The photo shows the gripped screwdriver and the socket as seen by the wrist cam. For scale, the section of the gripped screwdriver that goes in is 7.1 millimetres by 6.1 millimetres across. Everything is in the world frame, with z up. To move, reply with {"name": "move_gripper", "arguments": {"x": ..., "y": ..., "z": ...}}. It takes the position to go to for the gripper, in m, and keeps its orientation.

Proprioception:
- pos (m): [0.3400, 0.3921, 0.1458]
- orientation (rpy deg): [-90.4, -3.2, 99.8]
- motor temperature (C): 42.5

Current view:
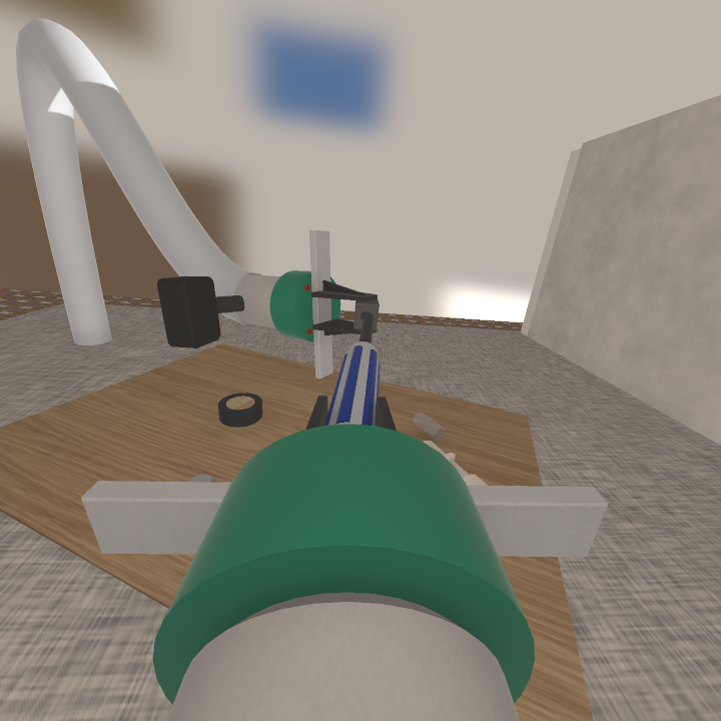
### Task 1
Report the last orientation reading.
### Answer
[-90.4, -3.2, 99.8]
